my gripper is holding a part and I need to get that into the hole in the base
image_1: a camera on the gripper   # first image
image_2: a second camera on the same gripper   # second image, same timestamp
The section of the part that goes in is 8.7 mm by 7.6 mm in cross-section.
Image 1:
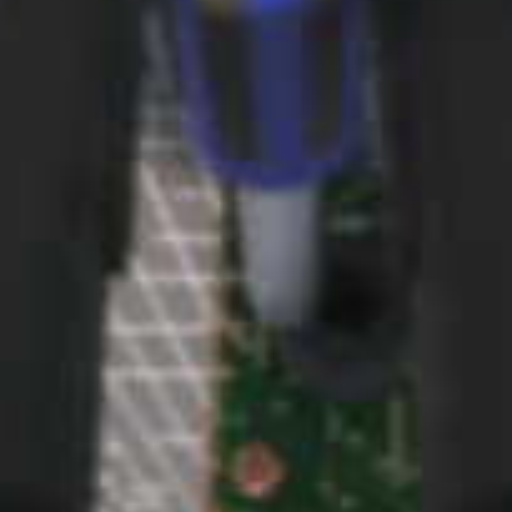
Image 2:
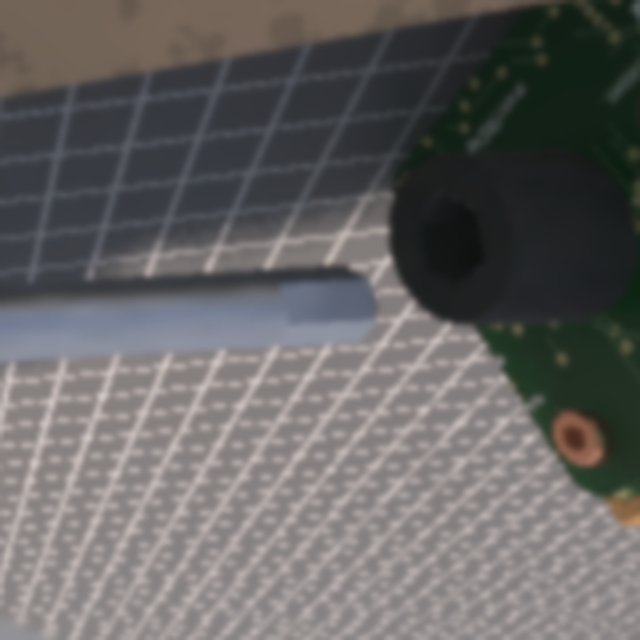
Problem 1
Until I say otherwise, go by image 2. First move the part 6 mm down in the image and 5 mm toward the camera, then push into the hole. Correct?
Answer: Not yet. That move goes the wrong way. Twist the part 2 degrees clockwise, as seen from its back end. Shift the part 6 mm up in the image and 5 mm toward the camera. Then slide it straight in.
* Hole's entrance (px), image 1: (347, 297)
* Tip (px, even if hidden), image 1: (284, 295)
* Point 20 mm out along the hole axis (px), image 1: (355, 235)
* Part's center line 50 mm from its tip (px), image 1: (272, 109)
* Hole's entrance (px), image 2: (446, 239)
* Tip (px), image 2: (356, 302)
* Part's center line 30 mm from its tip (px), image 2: (80, 318)
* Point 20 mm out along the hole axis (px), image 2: (255, 247)
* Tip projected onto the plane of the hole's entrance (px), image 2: (416, 300)
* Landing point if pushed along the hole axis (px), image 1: (284, 313)
